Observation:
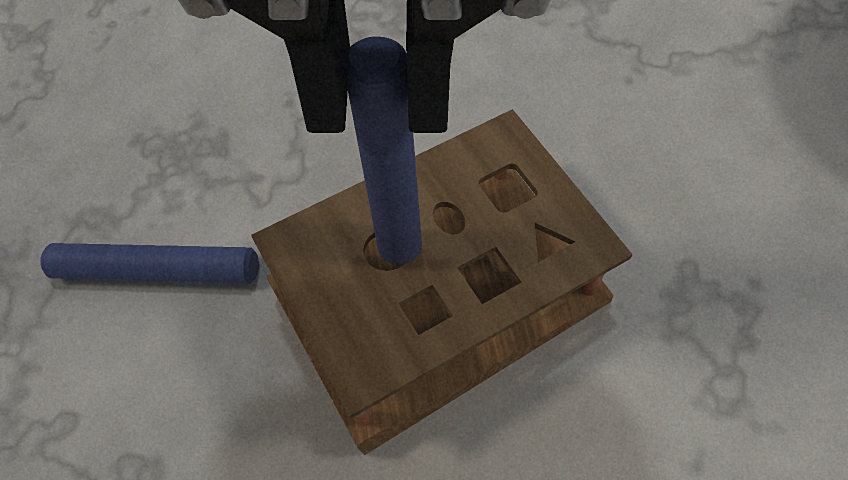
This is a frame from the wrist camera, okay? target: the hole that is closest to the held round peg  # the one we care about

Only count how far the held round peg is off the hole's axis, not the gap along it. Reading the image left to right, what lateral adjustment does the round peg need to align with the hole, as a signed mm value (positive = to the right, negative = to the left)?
-4 mm

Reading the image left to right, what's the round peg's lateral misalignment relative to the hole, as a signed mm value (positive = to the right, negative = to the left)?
+4 mm

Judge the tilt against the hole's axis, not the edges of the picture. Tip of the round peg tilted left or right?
Right

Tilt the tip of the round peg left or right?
Left
